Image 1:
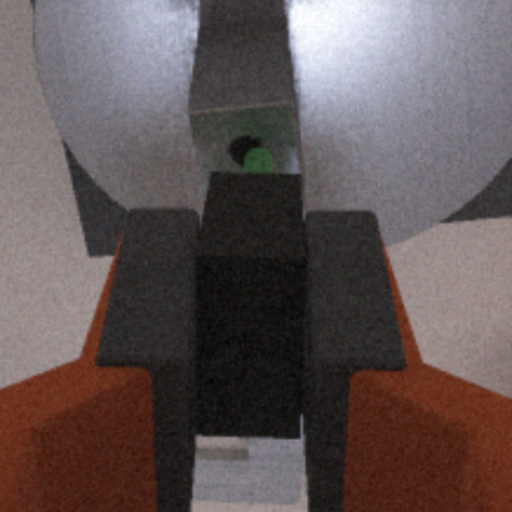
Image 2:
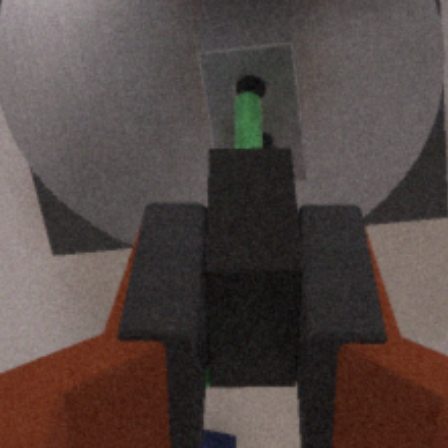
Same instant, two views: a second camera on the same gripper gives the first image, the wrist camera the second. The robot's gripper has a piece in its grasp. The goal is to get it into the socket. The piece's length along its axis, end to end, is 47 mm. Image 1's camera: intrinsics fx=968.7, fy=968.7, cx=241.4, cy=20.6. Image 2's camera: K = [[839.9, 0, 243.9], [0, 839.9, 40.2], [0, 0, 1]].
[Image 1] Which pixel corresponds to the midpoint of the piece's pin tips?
x=258, y=194
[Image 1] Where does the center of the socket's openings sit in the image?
x=250, y=183
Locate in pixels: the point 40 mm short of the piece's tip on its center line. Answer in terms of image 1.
x=250, y=320
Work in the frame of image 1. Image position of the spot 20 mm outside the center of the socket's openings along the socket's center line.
x=249, y=254
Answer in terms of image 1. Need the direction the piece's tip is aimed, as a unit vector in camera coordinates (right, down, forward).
[0.04, -0.23, 0.97]
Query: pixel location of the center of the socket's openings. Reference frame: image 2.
x=254, y=118
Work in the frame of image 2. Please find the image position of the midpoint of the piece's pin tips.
x=247, y=128
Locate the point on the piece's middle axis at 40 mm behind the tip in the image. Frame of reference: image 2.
x=252, y=296
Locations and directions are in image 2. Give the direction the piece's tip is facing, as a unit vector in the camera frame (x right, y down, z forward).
[-0.01, -0.53, 0.85]
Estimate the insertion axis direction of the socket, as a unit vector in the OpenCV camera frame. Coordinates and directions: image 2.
[0.01, -0.39, 0.92]
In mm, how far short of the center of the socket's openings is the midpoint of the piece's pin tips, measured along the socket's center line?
3.4 mm
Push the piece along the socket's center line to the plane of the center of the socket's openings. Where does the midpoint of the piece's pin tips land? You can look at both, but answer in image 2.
x=247, y=119
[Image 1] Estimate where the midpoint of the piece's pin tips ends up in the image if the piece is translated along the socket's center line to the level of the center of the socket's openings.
x=258, y=183
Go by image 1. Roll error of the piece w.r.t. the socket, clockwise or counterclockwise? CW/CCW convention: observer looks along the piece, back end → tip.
clockwise
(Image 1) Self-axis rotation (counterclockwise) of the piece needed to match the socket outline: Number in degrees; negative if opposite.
7
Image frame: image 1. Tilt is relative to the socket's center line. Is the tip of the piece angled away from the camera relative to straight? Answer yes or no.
yes
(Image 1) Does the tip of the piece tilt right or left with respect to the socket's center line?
right
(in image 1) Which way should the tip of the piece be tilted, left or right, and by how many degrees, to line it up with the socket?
Left, 2 degrees
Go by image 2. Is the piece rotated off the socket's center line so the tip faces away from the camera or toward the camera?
toward
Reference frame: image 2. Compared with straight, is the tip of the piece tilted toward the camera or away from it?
The tip is tilted 9° toward the camera.
